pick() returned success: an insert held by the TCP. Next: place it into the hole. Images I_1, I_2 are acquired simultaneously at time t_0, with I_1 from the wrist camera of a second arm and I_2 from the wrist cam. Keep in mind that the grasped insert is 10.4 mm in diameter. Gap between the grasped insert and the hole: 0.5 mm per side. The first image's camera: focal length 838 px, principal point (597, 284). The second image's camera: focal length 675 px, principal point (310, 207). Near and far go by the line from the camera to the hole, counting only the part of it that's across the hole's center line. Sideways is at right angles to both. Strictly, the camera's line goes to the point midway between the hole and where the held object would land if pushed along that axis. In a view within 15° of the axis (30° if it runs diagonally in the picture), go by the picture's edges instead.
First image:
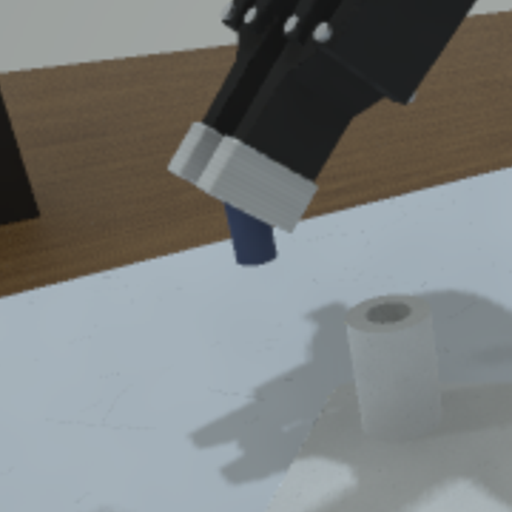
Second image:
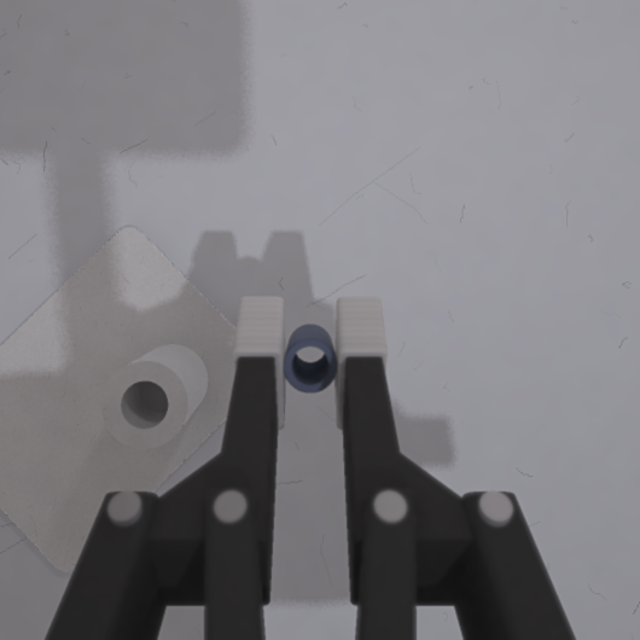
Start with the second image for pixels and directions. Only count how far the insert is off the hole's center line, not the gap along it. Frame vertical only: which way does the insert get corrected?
Toward the bottom
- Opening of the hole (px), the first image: (388, 312)
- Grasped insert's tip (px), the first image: (257, 258)
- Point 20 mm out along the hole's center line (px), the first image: (378, 238)
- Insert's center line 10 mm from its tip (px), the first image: (249, 223)
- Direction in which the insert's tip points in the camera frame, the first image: [0.01, 0.90, 0.43]
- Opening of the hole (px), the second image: (144, 404)
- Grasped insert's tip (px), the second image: (310, 346)
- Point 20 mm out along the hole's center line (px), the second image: (121, 425)
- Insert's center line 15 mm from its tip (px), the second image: (310, 355)
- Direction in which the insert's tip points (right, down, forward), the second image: [0.00, 0.08, 1.00]
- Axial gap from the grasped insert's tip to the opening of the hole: 7.4 mm
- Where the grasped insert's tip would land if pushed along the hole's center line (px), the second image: (310, 342)
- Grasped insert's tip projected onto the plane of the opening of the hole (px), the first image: (262, 283)
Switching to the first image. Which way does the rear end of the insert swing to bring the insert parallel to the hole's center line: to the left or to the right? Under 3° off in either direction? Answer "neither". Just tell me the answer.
neither
